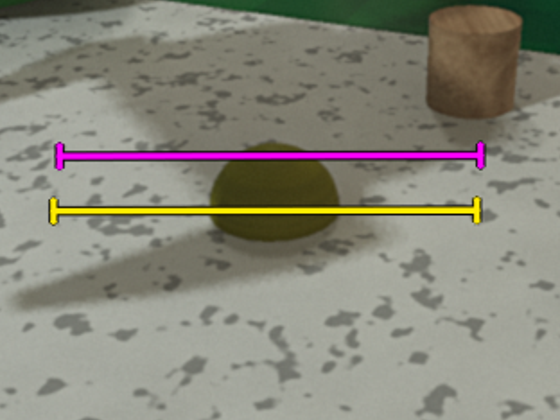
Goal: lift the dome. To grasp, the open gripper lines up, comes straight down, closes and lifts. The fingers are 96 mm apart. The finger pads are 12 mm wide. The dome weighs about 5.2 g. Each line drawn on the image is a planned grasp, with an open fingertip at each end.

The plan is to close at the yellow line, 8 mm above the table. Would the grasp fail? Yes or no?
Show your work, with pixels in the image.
Open fingertips: [53, 211] and [476, 210]
Way in: clear.
The fingers overlap it by 5 mm from their tips.
They meet a corner or a slope.
That's too steep for friction to hold.
Answer: Yes
